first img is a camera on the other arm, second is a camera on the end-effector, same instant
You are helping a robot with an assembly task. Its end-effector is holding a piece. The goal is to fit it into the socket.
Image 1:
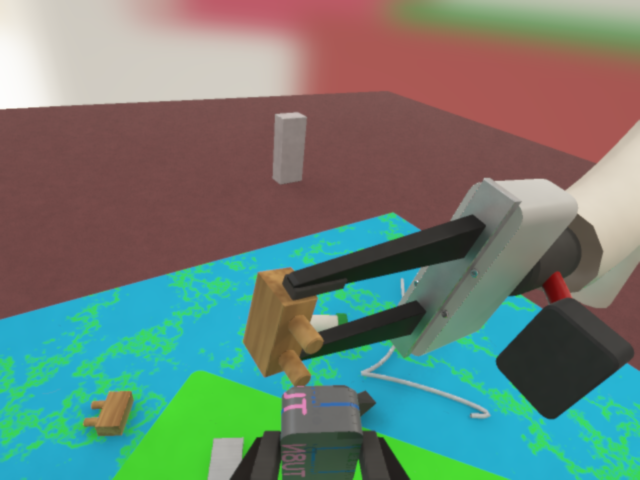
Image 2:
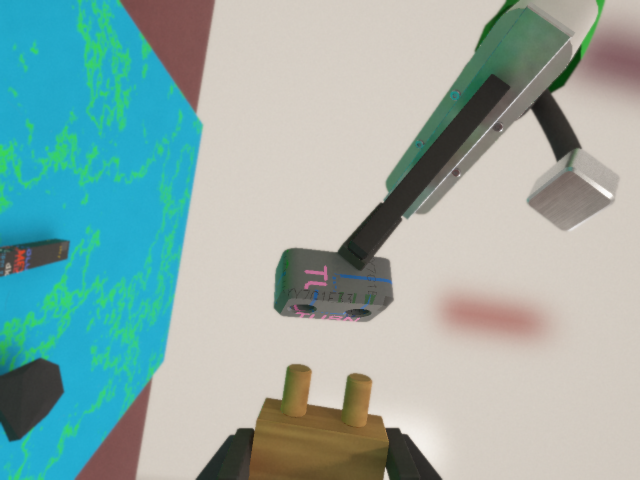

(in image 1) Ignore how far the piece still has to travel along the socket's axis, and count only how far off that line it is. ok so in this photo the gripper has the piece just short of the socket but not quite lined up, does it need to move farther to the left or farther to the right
farther to the right
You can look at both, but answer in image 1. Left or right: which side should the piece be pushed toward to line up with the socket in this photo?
right
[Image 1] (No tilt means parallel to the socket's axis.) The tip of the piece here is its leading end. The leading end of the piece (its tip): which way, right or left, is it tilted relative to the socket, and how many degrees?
Right, 30°
